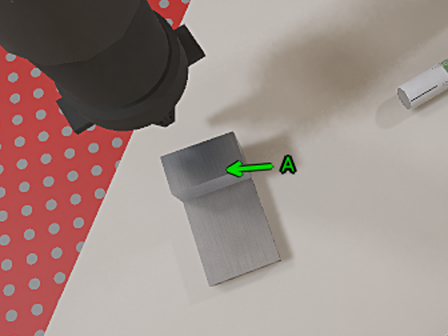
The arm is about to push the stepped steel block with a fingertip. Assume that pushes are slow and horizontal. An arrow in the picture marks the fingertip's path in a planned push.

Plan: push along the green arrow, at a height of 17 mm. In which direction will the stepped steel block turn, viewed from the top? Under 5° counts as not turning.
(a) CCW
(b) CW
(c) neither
a
